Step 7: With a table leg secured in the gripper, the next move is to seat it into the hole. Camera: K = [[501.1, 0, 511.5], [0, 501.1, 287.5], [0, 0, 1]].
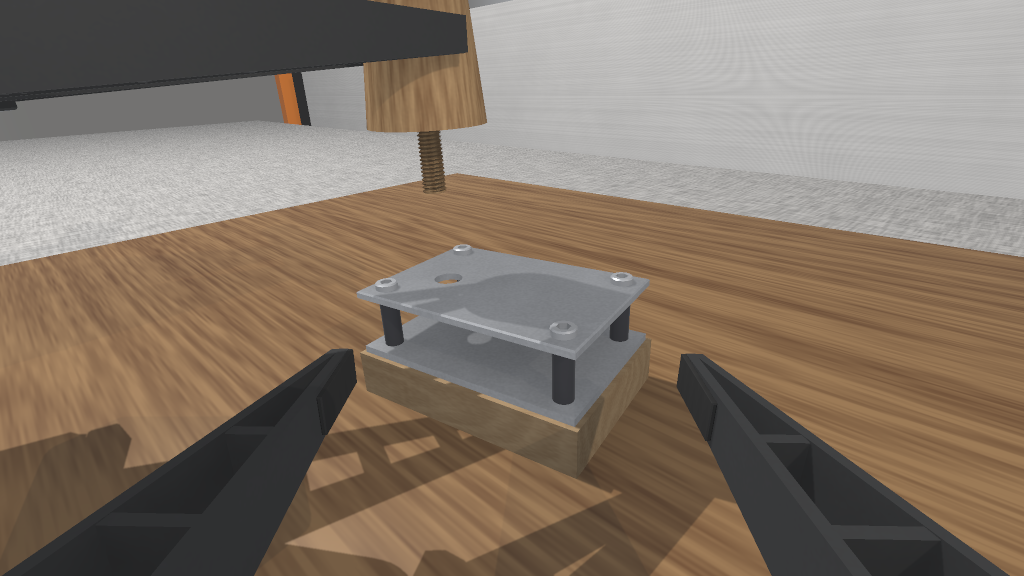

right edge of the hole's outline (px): (462, 277)
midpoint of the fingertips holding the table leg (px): (439, 40)
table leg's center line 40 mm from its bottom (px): (415, 11)
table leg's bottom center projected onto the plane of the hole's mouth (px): (443, 278)
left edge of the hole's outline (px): (434, 279)
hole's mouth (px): (448, 278)
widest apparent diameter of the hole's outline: 28 px
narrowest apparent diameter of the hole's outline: 10 px
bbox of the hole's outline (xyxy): [434, 273, 462, 283]

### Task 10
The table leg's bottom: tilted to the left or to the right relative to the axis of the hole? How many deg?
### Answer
0°

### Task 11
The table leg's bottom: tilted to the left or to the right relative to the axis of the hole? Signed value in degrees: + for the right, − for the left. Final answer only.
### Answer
0
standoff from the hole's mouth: 23.7 mm
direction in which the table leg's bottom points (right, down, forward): [0.04, 0.91, 0.40]

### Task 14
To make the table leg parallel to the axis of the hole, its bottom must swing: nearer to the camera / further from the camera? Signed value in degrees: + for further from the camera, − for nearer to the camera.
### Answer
-1

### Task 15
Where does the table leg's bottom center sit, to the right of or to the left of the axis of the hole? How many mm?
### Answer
left, 1.3 mm
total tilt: 1°
